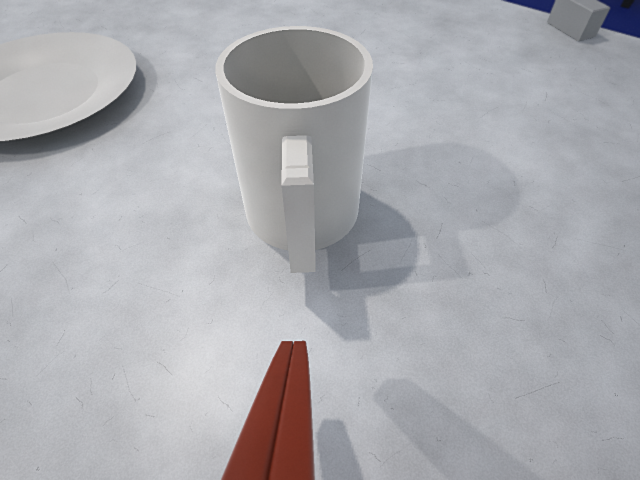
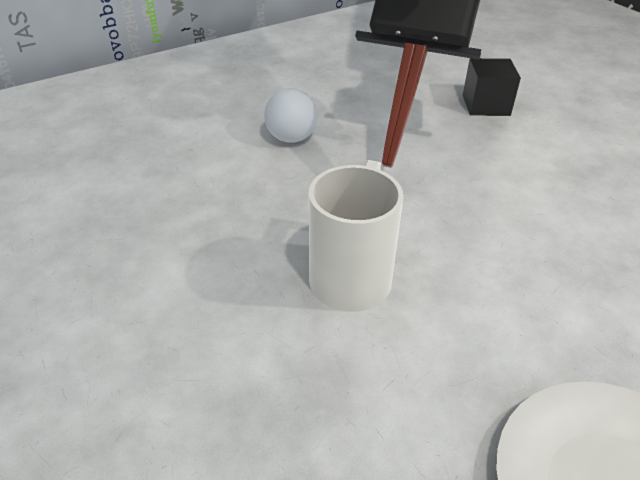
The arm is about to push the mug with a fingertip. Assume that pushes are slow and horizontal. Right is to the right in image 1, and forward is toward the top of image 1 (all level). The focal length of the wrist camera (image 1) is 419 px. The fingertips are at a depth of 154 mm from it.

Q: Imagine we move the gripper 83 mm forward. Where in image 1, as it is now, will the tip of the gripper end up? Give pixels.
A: (299, 192)

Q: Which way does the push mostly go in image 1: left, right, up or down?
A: up

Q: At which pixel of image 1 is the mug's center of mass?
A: (299, 162)

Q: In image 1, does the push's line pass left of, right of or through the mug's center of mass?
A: Through it

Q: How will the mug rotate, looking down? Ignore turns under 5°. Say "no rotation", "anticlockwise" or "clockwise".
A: no rotation
